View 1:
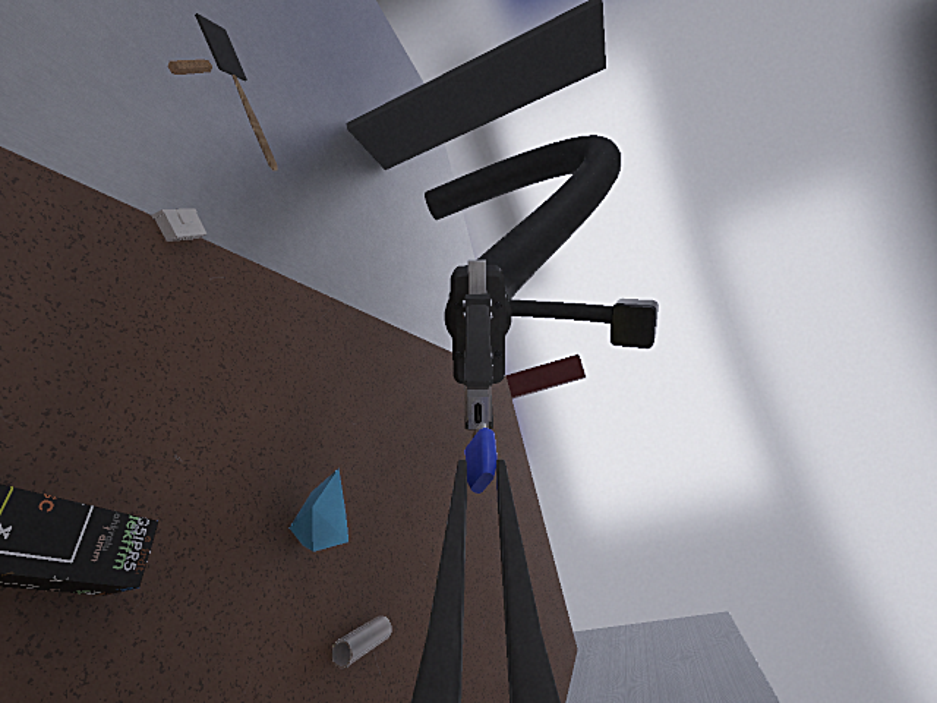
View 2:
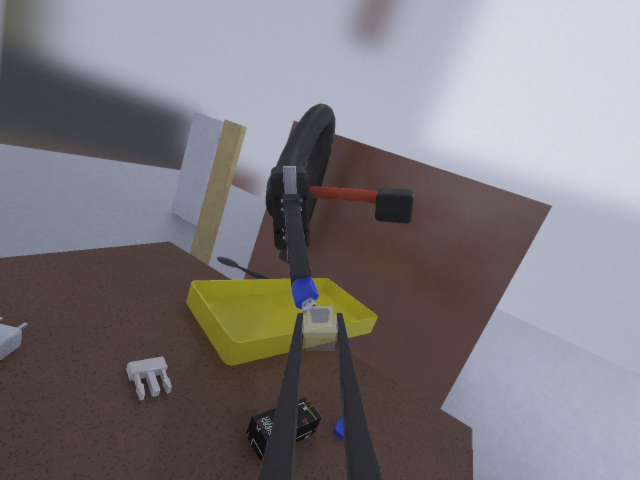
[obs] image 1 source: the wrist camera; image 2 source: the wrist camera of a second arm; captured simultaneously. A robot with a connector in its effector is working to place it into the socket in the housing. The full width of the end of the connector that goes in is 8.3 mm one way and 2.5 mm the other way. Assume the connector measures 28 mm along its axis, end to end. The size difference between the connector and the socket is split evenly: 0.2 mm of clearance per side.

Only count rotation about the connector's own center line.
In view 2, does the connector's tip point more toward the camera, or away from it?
Toward
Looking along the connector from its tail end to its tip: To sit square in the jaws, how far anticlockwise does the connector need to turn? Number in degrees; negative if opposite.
32.0
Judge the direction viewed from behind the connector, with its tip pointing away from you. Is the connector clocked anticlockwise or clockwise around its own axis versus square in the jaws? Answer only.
Clockwise
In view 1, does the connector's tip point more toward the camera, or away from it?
Away
